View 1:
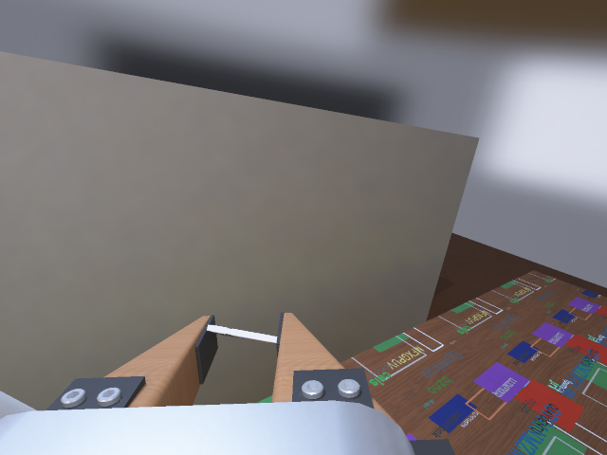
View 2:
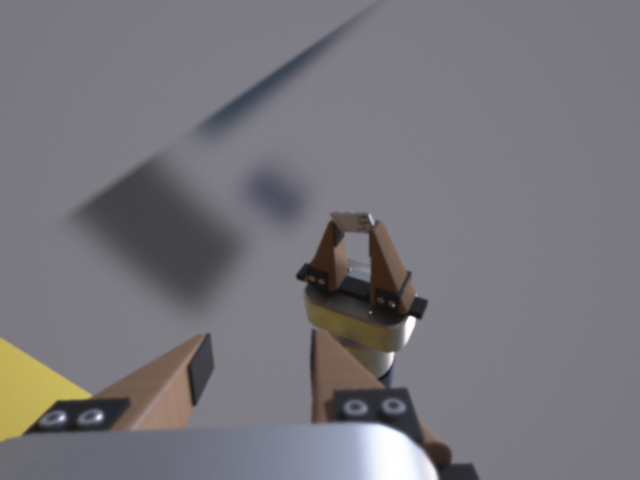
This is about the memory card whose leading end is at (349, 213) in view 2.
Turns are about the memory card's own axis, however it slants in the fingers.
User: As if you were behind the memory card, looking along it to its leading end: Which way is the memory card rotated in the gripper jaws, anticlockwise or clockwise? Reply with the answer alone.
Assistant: Clockwise
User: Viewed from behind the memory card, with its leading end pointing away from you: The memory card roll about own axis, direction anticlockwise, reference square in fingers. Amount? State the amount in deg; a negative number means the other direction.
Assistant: -12
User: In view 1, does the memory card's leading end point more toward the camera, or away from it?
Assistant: Away
